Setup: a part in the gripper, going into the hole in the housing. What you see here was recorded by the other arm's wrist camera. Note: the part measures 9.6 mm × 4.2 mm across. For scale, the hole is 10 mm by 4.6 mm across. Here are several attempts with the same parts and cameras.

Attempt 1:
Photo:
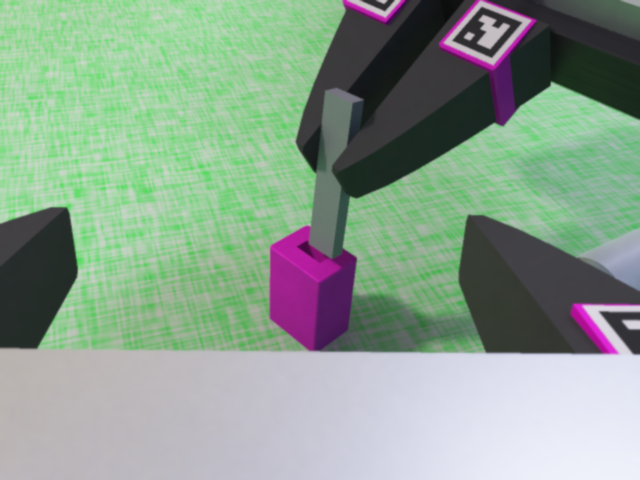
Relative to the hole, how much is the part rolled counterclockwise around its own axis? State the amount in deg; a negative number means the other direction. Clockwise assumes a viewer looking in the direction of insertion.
-2

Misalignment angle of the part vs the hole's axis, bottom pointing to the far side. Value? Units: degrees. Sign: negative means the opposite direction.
-6

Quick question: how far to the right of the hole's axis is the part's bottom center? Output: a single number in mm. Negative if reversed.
3

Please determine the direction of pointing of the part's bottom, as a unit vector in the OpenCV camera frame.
[-0.10, 0.84, 0.54]

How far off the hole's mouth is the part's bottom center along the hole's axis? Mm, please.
3 mm

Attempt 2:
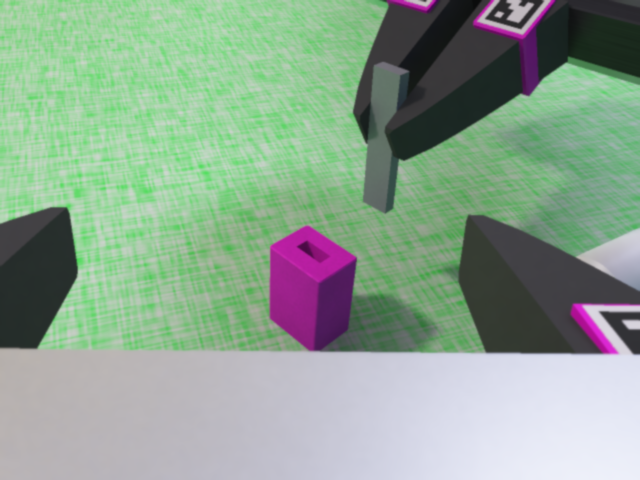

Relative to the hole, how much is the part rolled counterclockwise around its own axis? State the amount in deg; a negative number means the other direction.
0

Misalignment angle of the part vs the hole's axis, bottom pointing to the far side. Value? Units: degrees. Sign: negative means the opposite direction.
-2

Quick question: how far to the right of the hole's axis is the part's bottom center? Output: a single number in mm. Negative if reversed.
18

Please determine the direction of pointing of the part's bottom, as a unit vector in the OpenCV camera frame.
[-0.03, 0.80, 0.60]

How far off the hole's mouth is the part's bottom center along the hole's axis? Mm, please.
1 mm

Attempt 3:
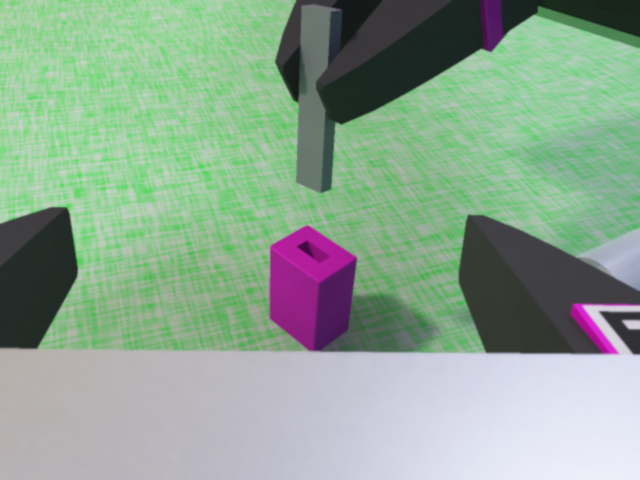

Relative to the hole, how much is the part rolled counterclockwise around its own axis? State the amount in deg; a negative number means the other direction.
0

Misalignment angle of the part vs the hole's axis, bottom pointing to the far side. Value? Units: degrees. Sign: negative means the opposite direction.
-10

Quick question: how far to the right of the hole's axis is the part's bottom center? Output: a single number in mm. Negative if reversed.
-1

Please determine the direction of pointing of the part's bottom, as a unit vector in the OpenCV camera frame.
[-0.05, 0.88, 0.47]

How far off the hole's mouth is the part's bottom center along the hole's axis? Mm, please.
23 mm

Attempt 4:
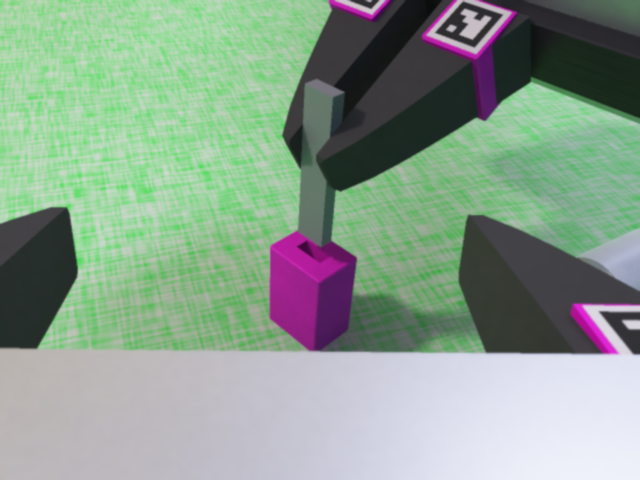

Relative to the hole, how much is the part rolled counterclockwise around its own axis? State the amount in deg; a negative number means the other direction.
0

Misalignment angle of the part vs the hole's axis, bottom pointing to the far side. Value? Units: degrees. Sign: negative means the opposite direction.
0

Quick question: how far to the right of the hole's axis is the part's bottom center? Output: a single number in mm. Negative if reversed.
0

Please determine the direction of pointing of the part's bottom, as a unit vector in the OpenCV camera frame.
[-0.06, 0.78, 0.62]

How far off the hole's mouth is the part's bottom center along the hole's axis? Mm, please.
6 mm

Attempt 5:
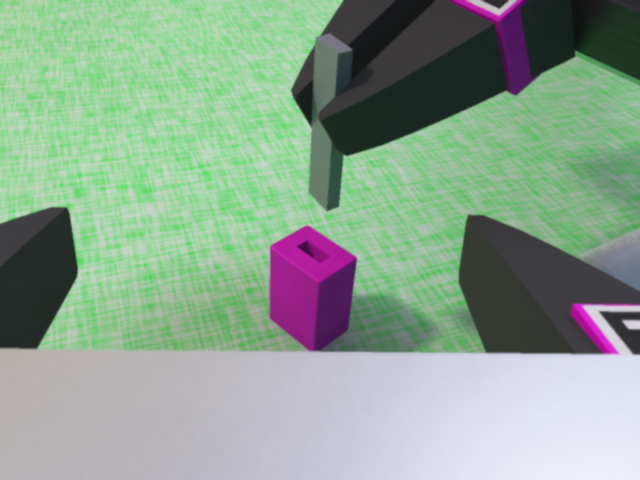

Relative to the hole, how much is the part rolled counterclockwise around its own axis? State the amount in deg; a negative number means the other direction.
-13

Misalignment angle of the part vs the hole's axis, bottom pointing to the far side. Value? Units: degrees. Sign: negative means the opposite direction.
4

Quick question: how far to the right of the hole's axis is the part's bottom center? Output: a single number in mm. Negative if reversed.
2

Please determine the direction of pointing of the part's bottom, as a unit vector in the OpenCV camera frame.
[-0.05, 0.74, 0.67]

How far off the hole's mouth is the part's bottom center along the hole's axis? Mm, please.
17 mm

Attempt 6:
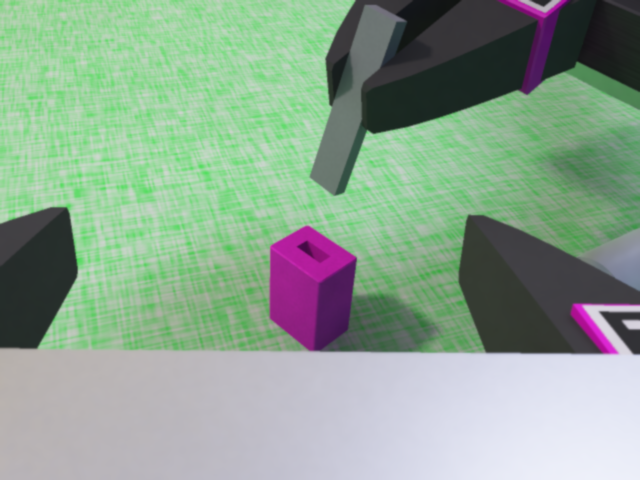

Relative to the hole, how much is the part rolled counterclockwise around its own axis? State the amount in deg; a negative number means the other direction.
0

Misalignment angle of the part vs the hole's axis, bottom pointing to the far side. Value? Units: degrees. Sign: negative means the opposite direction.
-5

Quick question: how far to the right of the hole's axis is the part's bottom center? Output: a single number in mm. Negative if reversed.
2

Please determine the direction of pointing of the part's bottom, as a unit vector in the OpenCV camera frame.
[-0.28, 0.79, 0.54]

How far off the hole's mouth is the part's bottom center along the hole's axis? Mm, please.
26 mm

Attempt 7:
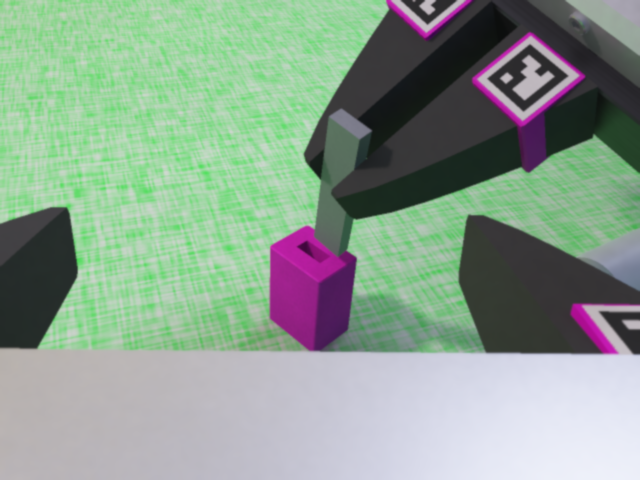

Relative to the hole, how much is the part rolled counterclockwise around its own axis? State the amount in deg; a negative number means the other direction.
1

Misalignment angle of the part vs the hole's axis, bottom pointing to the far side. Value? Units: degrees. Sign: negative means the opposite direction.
15

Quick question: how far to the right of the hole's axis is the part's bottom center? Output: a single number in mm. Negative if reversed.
5

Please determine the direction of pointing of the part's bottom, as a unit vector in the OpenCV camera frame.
[-0.08, 0.59, 0.80]

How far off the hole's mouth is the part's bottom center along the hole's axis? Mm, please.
6 mm

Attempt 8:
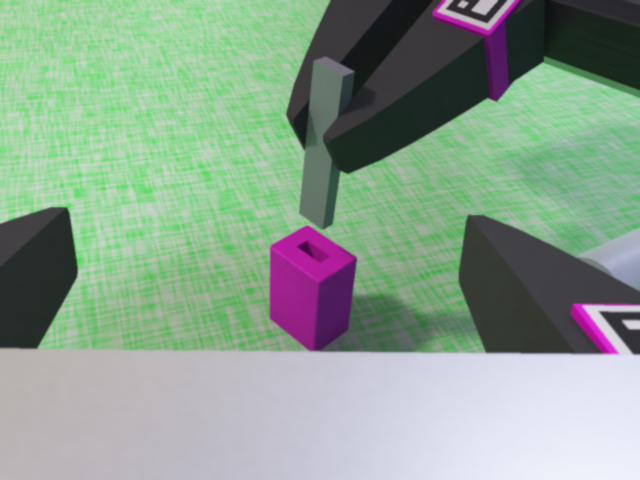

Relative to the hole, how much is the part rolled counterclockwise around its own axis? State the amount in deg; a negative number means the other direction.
0

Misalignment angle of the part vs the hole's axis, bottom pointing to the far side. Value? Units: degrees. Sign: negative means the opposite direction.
2

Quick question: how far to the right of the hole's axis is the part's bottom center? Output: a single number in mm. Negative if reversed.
0

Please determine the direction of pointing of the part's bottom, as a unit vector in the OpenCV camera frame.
[-0.10, 0.76, 0.65]

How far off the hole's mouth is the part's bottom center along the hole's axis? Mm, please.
12 mm
